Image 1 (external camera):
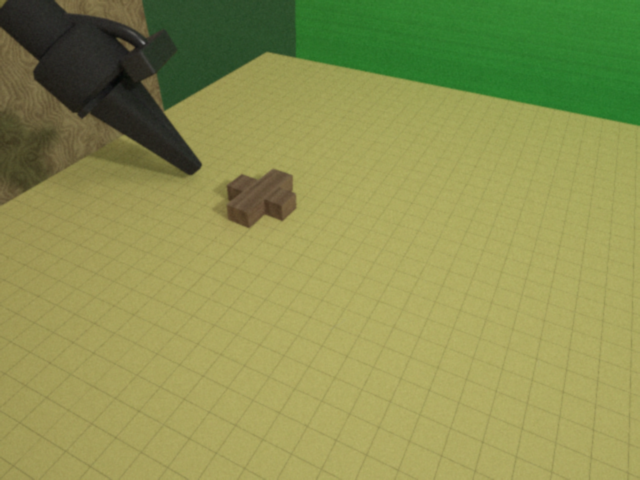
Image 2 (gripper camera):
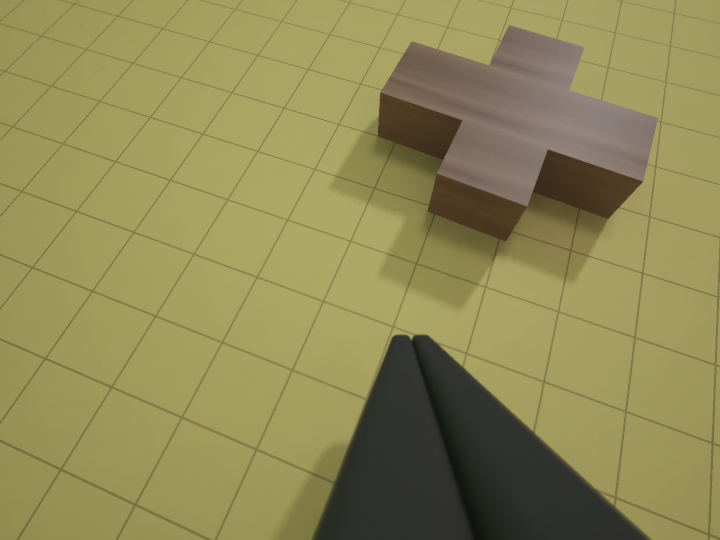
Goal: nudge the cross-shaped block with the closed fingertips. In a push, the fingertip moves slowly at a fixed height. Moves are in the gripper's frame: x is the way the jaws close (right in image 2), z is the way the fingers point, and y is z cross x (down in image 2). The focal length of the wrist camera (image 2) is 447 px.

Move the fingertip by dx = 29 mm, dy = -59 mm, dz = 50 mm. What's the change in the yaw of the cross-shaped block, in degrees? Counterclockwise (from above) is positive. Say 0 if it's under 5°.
-11

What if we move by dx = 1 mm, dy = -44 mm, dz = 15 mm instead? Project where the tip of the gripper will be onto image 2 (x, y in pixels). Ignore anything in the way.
(410, 173)

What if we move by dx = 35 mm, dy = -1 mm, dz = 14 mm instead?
(535, 339)
